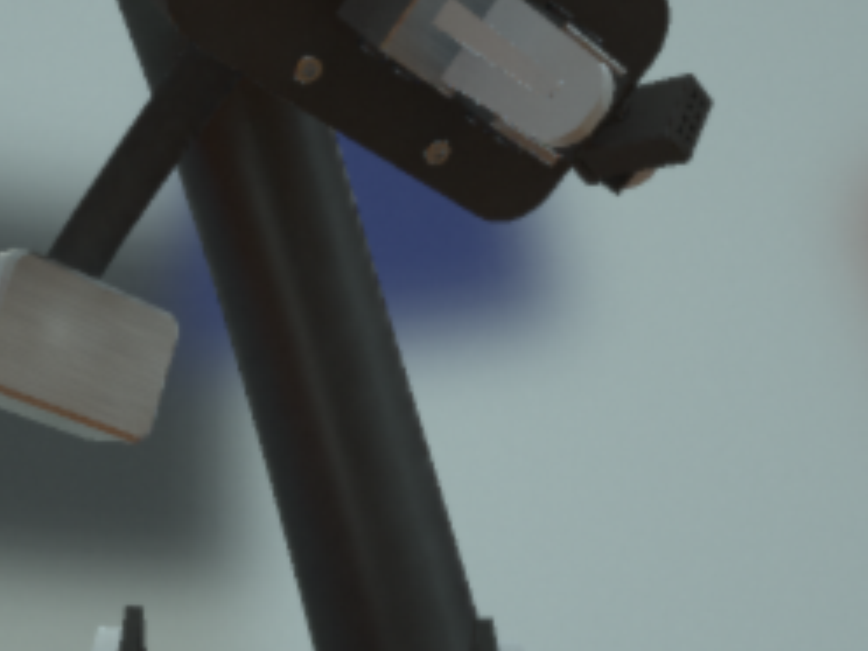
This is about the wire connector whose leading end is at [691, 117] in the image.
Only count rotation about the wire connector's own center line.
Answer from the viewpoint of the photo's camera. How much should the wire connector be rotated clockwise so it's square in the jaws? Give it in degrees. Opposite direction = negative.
-14

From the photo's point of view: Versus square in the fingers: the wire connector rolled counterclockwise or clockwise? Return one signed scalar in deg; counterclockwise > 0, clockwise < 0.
-14

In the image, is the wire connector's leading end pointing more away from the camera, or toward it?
toward

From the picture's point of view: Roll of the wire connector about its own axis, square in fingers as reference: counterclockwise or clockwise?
clockwise
